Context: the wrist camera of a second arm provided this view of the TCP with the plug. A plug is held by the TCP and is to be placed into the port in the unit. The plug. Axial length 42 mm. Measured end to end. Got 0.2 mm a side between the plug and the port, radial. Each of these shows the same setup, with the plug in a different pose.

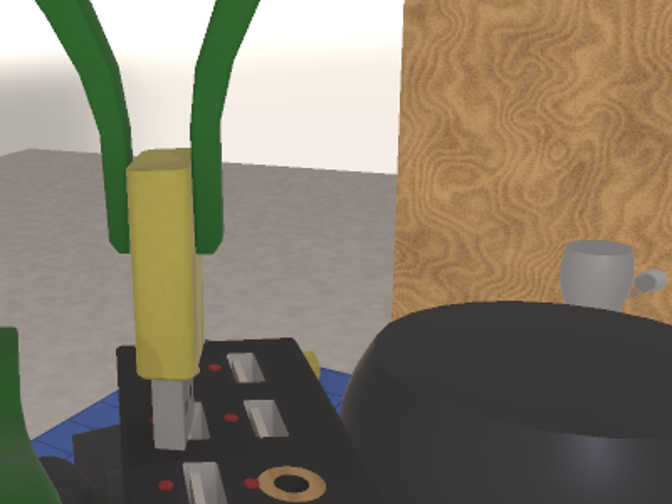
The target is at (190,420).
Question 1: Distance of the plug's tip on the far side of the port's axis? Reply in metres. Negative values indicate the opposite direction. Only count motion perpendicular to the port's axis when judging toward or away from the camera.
-0.0057
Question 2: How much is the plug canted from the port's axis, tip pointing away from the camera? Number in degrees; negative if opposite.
0.0
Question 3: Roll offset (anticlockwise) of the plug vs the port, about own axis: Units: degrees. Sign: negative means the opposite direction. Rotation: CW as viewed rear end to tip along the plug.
-12.6
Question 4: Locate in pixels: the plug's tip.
(175,431)
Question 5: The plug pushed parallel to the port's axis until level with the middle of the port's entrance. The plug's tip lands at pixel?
(175,437)

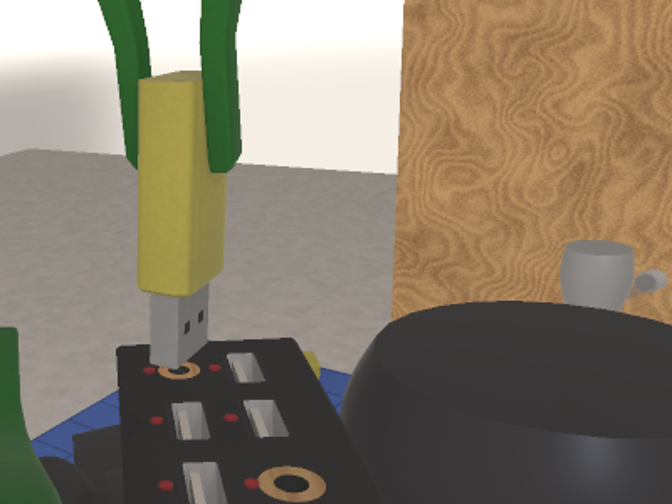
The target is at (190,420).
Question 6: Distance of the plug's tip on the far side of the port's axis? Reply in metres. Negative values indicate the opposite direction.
-0.0008
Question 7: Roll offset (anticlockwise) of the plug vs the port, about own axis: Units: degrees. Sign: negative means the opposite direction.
-28.8
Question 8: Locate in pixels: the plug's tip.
(179,353)
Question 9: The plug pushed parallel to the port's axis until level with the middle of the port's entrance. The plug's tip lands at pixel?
(181,422)

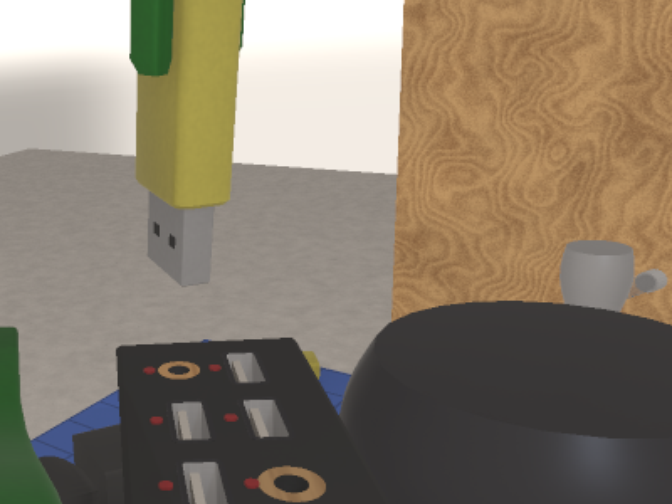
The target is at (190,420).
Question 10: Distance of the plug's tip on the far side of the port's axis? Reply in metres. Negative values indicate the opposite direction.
-0.0042
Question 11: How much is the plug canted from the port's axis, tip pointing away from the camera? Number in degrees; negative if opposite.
5.0
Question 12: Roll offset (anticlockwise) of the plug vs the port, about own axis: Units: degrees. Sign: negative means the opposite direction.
20.1
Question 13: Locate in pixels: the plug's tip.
(177,269)
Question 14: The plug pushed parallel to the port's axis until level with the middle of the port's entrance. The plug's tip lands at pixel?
(183,433)

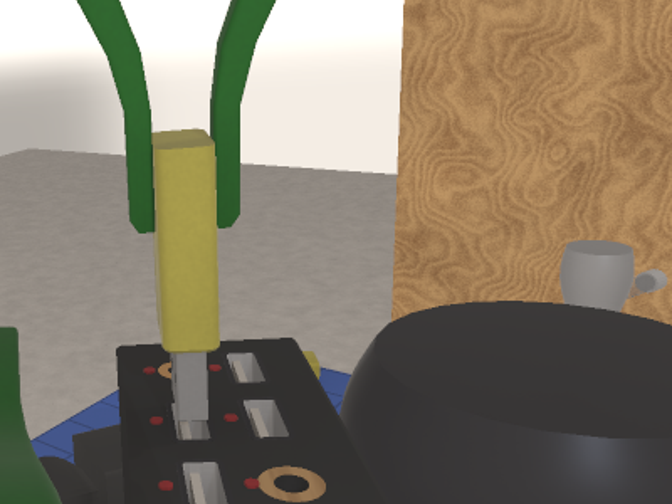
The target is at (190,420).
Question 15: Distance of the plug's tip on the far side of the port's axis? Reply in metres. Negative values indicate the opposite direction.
0.0000
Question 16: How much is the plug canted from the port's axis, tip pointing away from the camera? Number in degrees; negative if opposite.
0.0
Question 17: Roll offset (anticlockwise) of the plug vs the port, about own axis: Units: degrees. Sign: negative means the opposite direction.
0.0
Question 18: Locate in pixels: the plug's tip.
(189,403)
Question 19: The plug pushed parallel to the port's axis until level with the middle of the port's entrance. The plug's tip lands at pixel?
(190,420)

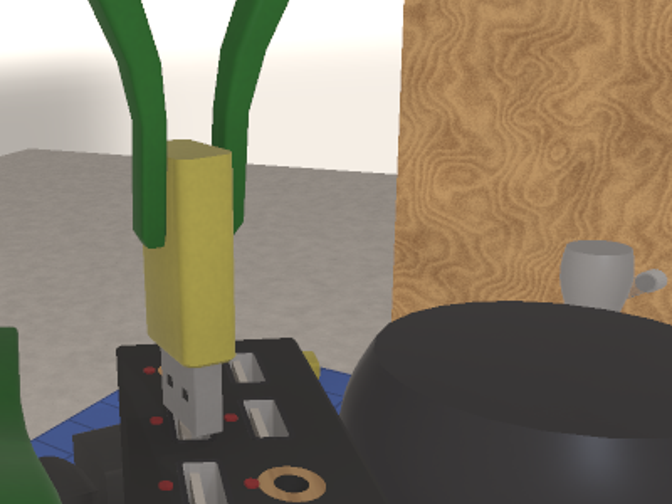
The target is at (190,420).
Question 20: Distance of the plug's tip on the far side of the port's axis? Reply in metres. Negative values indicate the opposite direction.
-0.0029
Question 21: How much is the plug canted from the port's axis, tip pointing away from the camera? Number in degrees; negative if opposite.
0.0
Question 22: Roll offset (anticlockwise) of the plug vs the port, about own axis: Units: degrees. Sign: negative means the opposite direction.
20.0
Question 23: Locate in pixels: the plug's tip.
(192,418)
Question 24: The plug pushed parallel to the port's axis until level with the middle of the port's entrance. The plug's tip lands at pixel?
(192,429)
